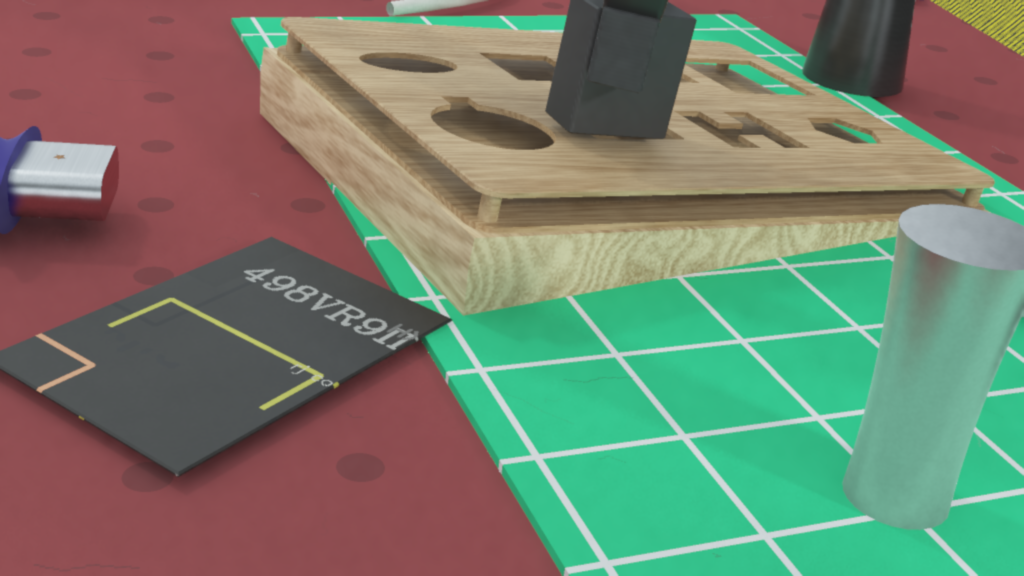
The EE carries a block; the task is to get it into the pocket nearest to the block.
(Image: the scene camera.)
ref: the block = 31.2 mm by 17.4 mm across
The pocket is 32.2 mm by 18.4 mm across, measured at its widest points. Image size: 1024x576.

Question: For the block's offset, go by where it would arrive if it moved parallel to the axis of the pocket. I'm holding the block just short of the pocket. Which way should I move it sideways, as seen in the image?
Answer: Right.

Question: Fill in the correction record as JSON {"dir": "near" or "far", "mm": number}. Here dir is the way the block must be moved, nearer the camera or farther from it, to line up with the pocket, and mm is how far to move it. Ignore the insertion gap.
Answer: {"dir": "far", "mm": 12.5}

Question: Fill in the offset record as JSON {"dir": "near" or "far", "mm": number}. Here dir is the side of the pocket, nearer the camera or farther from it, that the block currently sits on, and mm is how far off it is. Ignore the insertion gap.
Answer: {"dir": "near", "mm": 12.5}
